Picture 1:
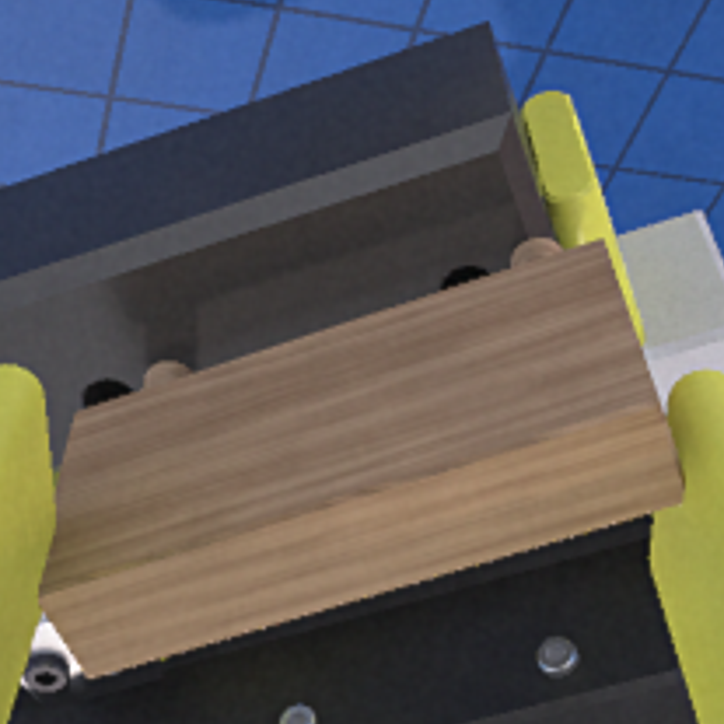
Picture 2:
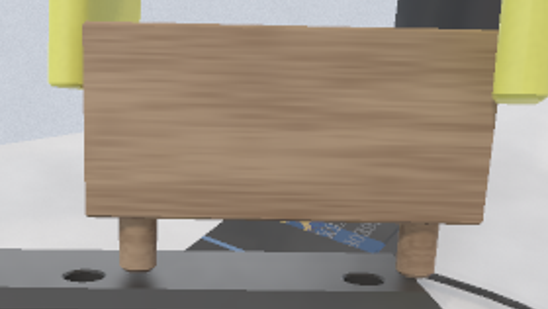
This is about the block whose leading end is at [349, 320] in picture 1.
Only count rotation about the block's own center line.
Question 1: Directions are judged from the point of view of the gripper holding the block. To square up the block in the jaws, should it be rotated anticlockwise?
No
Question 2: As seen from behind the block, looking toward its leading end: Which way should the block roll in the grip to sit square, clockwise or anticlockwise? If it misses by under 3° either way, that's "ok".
Clockwise
